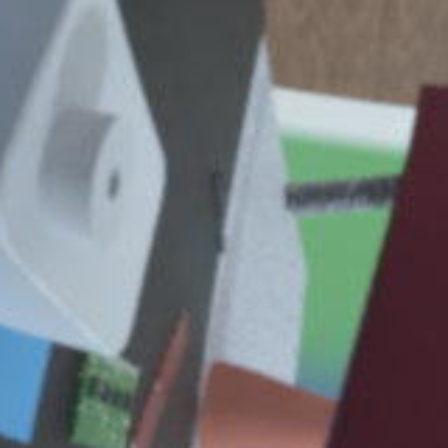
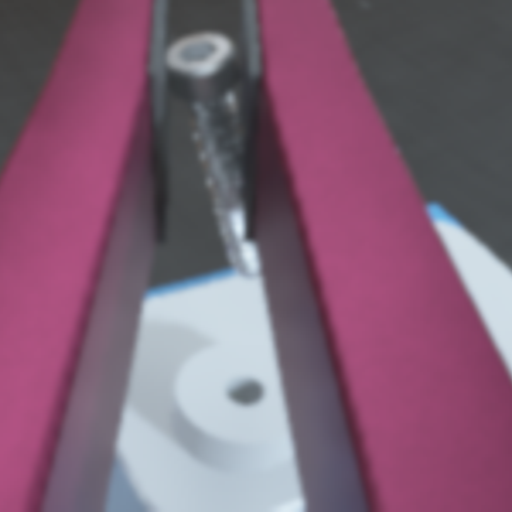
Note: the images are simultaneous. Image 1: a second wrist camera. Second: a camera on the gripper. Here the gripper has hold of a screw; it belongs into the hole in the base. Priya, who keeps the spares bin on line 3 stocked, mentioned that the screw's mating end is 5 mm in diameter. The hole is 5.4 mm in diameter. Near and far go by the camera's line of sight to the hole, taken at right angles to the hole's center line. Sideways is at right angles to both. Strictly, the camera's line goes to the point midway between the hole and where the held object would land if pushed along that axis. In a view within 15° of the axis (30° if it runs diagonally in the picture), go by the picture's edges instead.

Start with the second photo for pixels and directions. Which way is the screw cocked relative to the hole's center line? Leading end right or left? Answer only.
right

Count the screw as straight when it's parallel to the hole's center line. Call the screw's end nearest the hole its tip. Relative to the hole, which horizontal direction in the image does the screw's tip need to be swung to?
Left
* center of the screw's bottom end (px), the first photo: (288, 200)
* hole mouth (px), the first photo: (114, 182)
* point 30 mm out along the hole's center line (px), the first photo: (328, 223)
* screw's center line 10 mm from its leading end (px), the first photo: (360, 193)
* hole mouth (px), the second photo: (245, 390)
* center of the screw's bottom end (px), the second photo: (253, 265)
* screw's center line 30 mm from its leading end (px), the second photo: (202, 71)
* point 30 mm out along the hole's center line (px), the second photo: (276, 240)
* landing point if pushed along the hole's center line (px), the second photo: (231, 383)
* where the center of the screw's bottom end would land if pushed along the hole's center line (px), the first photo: (116, 166)
